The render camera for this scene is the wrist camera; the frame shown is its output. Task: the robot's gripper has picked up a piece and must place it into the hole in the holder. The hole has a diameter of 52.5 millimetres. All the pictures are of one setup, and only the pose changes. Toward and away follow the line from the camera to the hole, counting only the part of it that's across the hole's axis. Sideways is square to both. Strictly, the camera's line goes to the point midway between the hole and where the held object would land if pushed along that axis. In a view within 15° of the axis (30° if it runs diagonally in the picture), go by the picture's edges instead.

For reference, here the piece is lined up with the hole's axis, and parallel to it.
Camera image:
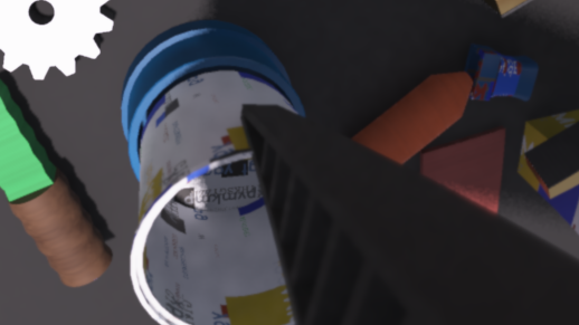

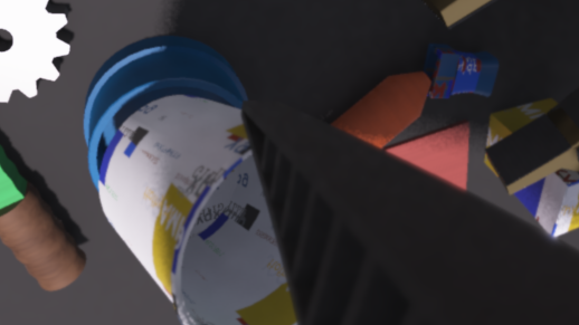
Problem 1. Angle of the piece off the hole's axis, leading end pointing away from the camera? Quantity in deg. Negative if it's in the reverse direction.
8
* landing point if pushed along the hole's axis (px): (170,154)

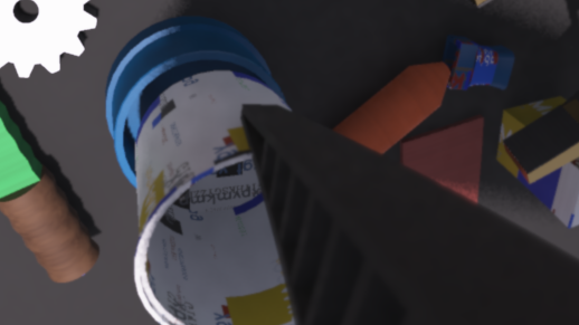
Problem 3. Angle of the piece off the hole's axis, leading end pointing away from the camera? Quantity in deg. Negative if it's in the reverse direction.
0
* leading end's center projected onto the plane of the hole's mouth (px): (211,137)
